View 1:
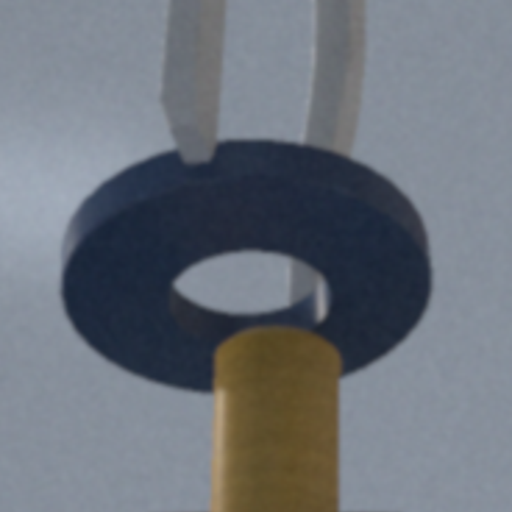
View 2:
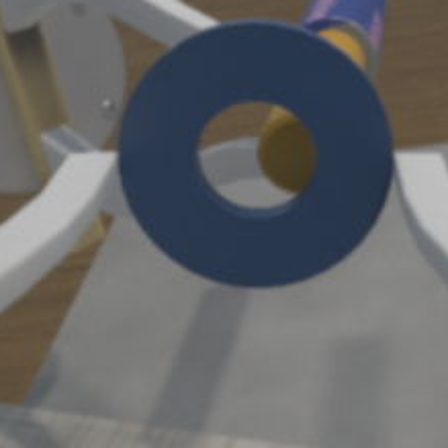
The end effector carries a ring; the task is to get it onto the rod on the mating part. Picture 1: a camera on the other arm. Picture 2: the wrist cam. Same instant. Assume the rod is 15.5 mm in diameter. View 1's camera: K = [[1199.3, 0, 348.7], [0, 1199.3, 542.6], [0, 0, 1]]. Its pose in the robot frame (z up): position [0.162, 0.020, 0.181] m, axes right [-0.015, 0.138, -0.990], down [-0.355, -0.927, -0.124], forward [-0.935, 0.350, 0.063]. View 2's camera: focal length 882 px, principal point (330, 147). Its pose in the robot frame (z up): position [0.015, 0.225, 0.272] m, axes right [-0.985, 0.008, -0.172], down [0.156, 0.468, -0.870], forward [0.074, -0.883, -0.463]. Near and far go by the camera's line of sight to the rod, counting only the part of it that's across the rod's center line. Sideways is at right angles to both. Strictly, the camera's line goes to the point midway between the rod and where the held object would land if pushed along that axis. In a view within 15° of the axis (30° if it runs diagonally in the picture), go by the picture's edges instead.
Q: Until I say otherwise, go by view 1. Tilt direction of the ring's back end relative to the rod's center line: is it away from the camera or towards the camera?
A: Away
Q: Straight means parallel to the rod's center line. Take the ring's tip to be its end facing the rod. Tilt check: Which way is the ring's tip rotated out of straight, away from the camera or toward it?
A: The tip is rotated 7.1° toward the camera.
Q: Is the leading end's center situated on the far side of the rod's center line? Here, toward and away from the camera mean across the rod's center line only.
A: No
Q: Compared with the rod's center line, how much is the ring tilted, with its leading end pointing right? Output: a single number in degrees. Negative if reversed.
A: 3.9
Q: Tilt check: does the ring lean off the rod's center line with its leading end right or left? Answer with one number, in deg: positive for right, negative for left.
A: 3.9
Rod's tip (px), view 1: (278, 349)
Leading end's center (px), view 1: (249, 302)
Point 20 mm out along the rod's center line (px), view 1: (280, 208)
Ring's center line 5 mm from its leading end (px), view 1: (247, 268)
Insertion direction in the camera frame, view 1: [0.00, 0.96, -0.29]
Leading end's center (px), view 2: (258, 152)
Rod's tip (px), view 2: (300, 157)
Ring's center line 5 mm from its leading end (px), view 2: (255, 161)
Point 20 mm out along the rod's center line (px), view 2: (284, 206)
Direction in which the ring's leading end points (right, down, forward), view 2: [-0.01, -0.26, 0.96]
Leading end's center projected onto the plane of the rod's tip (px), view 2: (261, 145)
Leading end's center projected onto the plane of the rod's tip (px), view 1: (249, 326)
